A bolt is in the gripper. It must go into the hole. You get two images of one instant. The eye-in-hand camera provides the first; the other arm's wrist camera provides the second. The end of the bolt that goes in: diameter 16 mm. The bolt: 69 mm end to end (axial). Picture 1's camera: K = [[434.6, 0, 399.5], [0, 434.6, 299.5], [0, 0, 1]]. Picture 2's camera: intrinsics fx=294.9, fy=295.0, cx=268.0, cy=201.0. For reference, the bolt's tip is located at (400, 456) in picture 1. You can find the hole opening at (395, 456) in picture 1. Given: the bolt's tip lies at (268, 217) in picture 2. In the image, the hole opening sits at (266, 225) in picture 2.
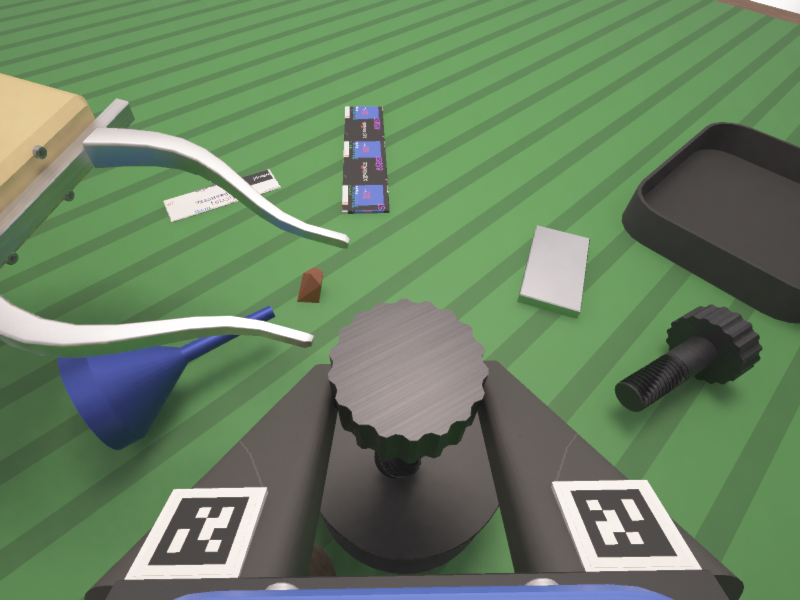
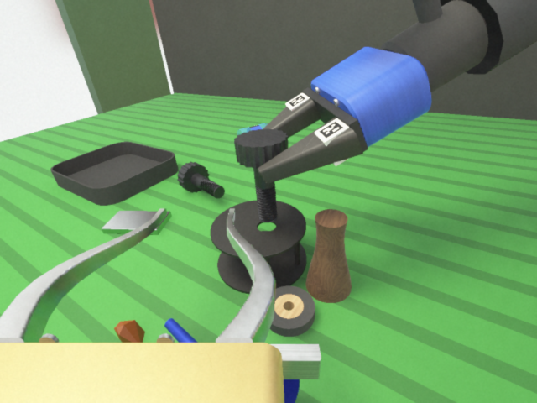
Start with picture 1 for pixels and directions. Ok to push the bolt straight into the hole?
Not yet. Shift the bolt 2 mm to the left and 2 mm away from the viewer. Then guide it straight in.

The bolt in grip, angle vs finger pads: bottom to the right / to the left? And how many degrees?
Left, 3 degrees
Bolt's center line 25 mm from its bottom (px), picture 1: (402, 431)
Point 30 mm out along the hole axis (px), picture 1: (397, 425)
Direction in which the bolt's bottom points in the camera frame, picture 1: [-0.03, 0.61, 0.79]
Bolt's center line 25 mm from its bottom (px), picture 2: (265, 191)
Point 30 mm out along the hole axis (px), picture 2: (263, 194)
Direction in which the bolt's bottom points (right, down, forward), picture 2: [0.08, 0.85, 0.52]
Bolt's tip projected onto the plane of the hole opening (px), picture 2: (268, 224)
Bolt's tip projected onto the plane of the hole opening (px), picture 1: (400, 462)
